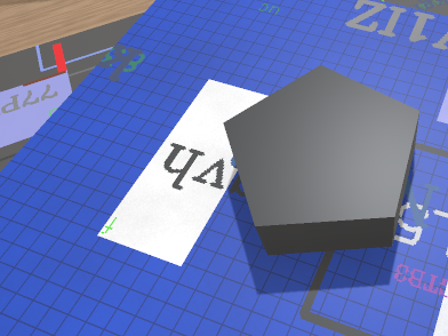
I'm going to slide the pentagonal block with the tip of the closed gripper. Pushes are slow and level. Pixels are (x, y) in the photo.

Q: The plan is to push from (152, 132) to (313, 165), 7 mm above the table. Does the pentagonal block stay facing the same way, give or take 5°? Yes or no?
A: Yes
